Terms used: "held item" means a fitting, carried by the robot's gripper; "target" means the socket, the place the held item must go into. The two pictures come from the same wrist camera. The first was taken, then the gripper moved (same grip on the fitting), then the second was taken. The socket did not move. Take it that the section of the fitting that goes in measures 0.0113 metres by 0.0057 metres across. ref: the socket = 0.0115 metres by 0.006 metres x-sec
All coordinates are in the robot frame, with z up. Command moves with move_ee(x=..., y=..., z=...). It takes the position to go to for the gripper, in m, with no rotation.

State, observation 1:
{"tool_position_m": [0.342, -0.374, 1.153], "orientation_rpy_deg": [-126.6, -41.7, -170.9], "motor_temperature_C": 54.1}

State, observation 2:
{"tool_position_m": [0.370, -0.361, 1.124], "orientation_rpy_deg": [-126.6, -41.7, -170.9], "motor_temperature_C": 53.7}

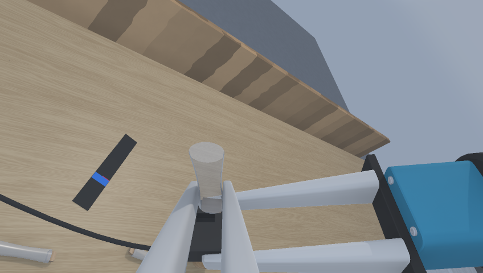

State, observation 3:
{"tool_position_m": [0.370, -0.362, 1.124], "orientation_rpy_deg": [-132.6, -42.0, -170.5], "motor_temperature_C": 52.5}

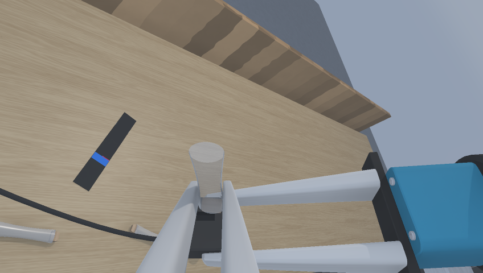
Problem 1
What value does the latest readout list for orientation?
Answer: [-132.6, -42.0, -170.5]
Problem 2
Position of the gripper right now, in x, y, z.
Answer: [0.370, -0.362, 1.124]
